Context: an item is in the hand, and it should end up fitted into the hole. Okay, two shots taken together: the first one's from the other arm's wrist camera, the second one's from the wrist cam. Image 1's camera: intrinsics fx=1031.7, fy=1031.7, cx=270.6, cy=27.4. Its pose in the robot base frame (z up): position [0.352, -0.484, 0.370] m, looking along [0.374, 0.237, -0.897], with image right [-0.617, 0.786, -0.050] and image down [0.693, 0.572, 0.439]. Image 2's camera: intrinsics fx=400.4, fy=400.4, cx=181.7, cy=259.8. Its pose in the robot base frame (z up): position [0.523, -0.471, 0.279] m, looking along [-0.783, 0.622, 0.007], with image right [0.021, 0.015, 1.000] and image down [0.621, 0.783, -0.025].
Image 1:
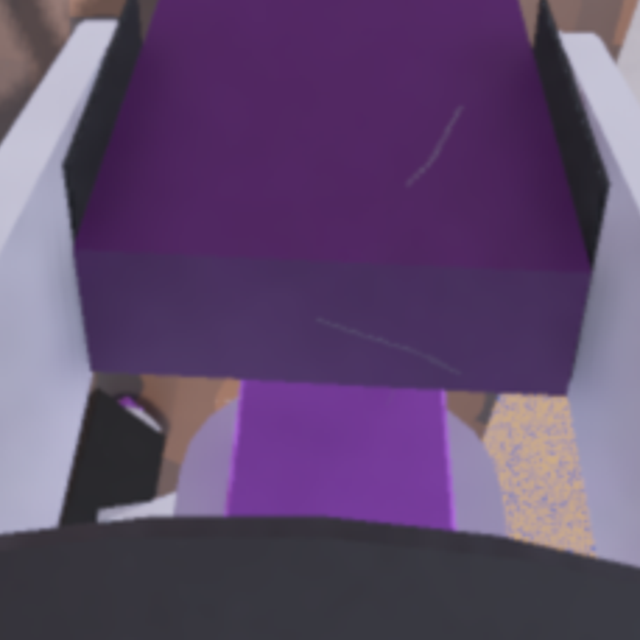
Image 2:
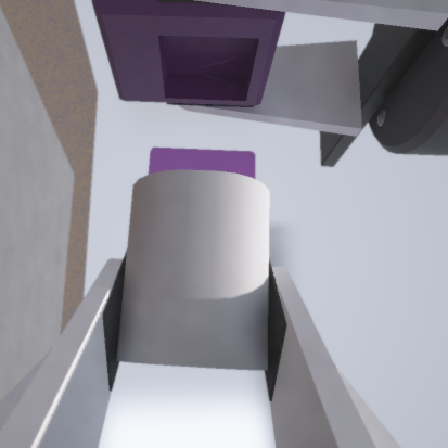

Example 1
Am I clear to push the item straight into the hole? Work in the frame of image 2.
Yes. It's lined up and straight, so push it straight in.
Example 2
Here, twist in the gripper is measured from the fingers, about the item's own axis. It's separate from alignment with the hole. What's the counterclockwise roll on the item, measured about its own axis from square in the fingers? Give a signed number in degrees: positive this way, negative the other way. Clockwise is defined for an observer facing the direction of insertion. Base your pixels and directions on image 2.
0
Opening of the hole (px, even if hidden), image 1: (348, 251)
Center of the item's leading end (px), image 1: (340, 454)
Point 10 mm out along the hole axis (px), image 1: (345, 323)
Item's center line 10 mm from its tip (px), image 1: (338, 508)
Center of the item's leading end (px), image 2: (201, 171)
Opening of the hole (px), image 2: (206, 71)
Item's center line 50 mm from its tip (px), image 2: (191, 362)
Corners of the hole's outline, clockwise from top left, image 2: (158, 35), (259, 38), (246, 101), (164, 98)
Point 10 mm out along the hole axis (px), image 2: (205, 102)
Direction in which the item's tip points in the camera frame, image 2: [0.06, -0.97, 0.23]
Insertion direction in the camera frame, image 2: [0.06, -0.97, 0.23]
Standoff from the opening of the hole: 30.9 mm
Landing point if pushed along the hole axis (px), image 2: (206, 71)
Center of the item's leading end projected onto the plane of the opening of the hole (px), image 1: (348, 251)
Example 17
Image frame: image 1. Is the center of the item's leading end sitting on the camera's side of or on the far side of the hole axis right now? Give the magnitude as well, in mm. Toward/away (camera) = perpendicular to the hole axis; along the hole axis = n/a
0.0 mm
